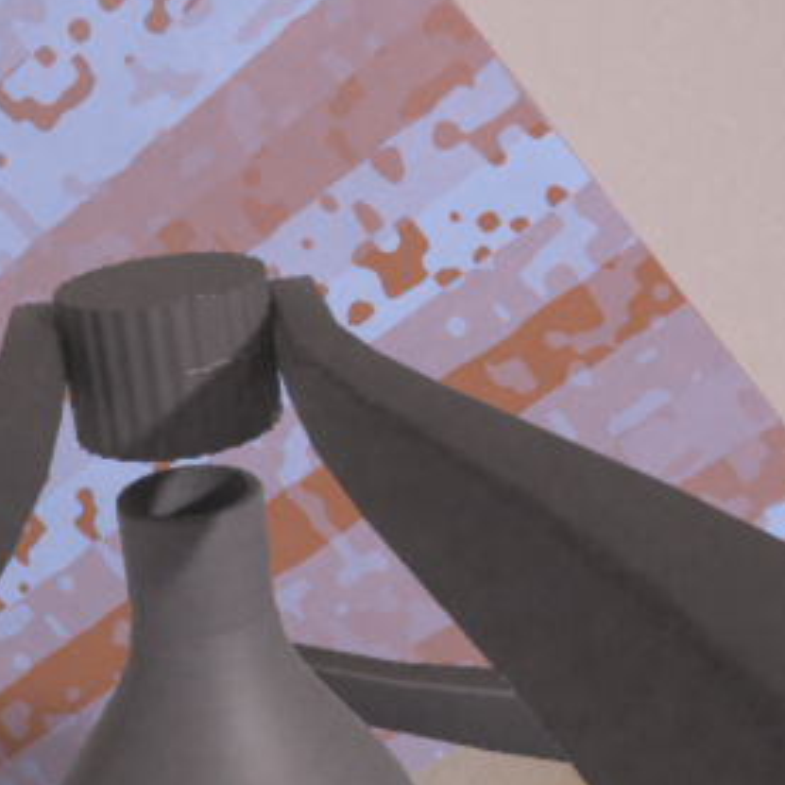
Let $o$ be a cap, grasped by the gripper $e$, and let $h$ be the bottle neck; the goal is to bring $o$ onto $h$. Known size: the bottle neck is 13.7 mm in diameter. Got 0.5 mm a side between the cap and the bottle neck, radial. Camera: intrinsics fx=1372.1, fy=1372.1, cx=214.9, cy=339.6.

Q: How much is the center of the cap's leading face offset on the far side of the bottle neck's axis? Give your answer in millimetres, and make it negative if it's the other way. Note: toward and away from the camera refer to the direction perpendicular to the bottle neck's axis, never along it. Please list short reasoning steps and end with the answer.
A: Leading end at [179, 422], bottle neck at [188, 491]
Gap along the axis ≈ 6.1 mm
Pushed straight on, it lands at [187, 483]
Its miss has a component of 7.9 px farther from the camera
Scale that way ≈ 4.15 px/mm
Offset = 7.9 / 4.15 = 1.9 mm
Answer: 1.9

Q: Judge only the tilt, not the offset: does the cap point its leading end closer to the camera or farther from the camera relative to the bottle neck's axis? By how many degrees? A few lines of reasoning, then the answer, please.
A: Leading end at [179, 422]
10 mm back along its center line: [165, 318]
If it were straight, that would be at [167, 318]
The difference has a component of 0.0 px farther from the camera
At about 2.96 px/mm, that's 0.0 / 2.96 = 0.0 mm
Its back end leans asin(0.0 / 10) = 0° that way
Answer: 0 deg

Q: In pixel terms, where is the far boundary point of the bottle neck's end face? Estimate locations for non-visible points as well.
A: [185, 464]

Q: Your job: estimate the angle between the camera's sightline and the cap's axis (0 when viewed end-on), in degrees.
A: 70 deg

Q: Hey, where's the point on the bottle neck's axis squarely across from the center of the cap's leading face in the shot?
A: [181, 429]
